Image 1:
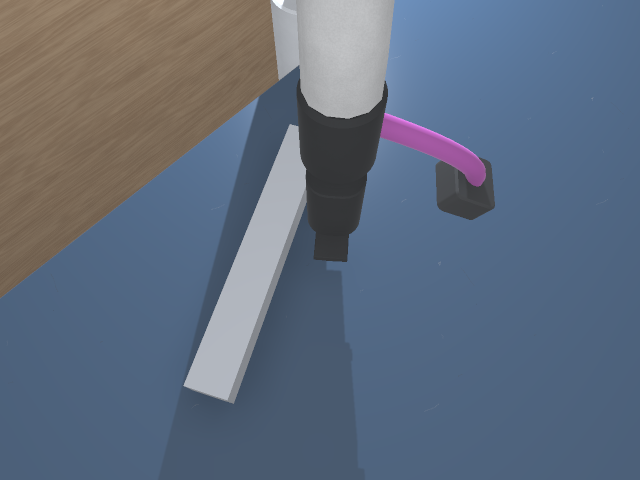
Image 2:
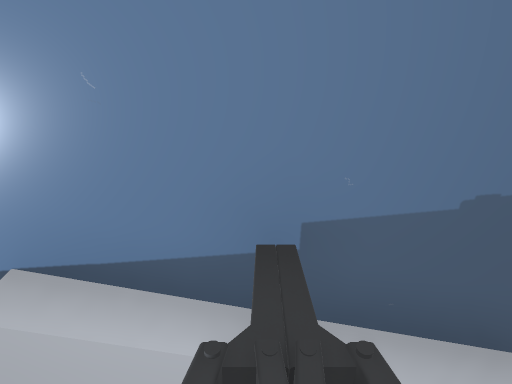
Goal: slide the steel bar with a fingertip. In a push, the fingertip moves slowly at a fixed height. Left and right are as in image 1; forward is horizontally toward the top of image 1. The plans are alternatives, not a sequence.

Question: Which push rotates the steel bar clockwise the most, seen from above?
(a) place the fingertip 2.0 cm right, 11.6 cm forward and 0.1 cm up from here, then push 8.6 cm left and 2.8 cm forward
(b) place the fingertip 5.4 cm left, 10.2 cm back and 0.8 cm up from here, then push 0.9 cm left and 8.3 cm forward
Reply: (b)

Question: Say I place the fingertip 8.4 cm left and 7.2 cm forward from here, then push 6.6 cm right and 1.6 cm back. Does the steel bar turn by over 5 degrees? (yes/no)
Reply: yes

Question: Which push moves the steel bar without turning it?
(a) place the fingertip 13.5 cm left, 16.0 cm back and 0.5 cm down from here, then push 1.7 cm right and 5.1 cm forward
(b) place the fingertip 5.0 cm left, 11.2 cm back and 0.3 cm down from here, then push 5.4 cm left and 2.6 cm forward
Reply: (a)

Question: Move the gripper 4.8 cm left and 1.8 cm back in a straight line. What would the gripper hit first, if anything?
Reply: The steel bar

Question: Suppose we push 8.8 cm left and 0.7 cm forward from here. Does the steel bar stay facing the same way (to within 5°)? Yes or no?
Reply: No

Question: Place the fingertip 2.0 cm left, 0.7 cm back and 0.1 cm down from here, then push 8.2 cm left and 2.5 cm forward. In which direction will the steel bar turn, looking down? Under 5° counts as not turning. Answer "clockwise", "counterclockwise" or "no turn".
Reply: counterclockwise
